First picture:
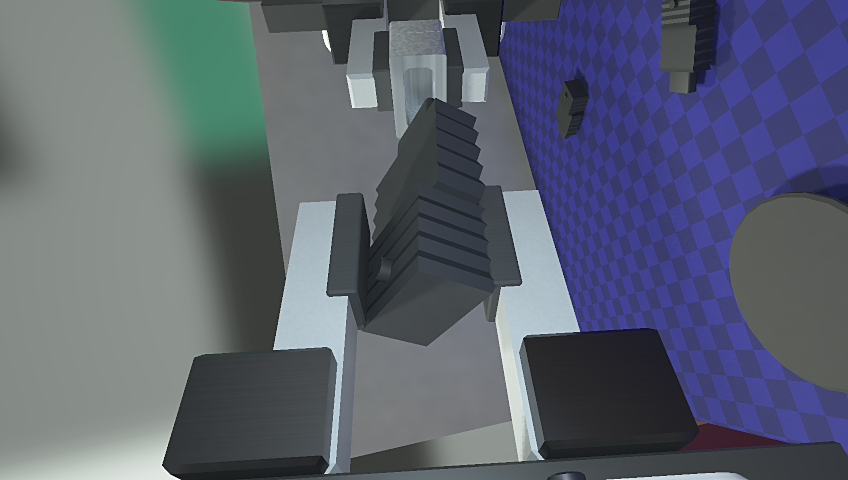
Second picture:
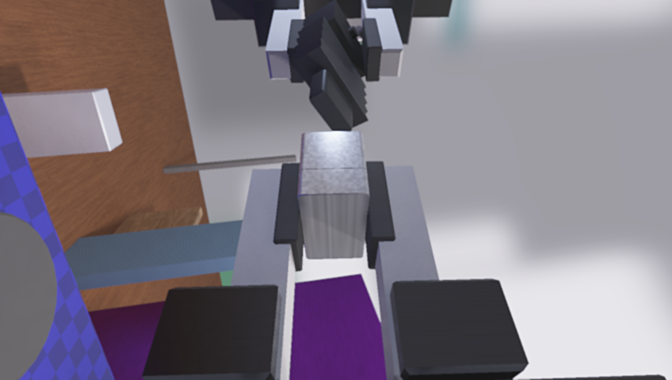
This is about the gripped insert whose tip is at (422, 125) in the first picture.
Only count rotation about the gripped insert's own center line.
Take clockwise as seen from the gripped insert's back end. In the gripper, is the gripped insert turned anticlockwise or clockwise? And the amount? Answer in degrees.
clockwise, 31 deg

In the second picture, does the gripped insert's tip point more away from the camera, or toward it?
toward
